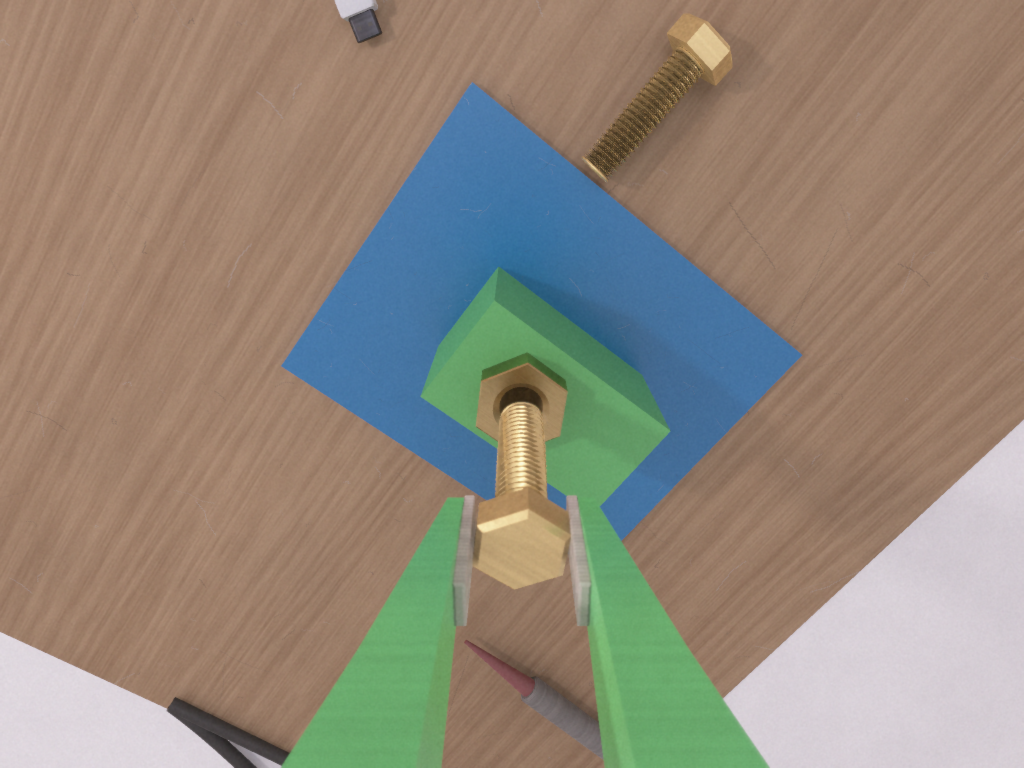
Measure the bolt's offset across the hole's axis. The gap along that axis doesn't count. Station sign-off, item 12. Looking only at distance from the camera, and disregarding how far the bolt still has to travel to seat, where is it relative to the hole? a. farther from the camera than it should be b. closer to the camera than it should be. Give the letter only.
b
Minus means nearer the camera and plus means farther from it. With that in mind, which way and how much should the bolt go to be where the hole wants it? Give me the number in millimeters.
+2 mm
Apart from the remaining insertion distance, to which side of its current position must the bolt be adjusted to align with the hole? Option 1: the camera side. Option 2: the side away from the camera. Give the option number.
2
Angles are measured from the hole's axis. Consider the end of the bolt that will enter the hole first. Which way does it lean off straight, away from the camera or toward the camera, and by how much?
Toward the camera, 8°
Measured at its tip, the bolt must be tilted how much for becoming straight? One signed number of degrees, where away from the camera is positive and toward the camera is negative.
+8°
